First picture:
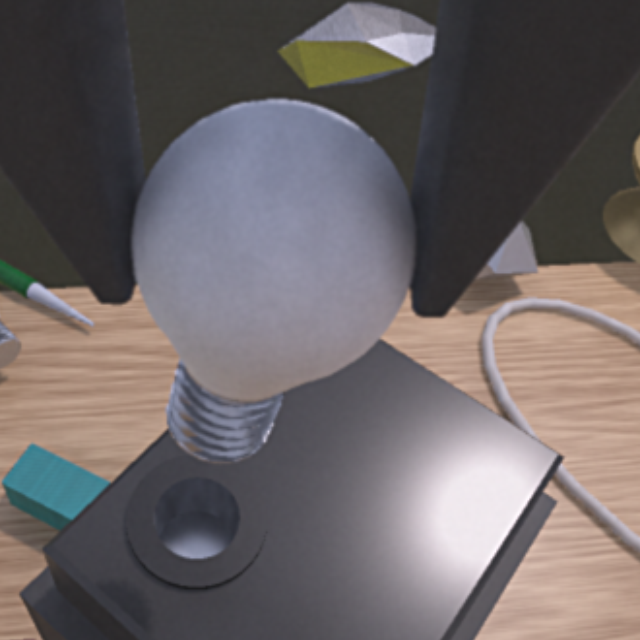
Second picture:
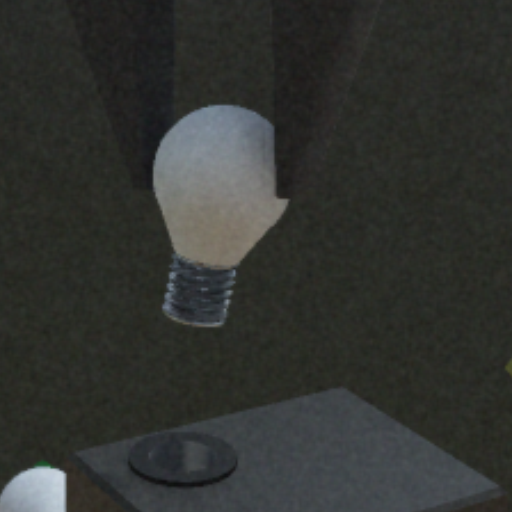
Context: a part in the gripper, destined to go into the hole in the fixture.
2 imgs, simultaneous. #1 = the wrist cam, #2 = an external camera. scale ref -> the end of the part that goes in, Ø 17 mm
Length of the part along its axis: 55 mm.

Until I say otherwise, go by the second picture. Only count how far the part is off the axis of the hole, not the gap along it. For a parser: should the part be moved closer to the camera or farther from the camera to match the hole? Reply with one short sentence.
It should be moved farther from the camera.
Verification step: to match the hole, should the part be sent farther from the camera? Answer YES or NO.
YES
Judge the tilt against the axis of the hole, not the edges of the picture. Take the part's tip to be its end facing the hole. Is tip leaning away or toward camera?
toward
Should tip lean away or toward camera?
away
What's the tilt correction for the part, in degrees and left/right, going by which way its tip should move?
10° right
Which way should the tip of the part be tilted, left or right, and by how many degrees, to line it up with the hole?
Right, 10 degrees
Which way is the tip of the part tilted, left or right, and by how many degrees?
Left, 10 degrees
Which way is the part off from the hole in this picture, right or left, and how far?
Right, 1.9 mm
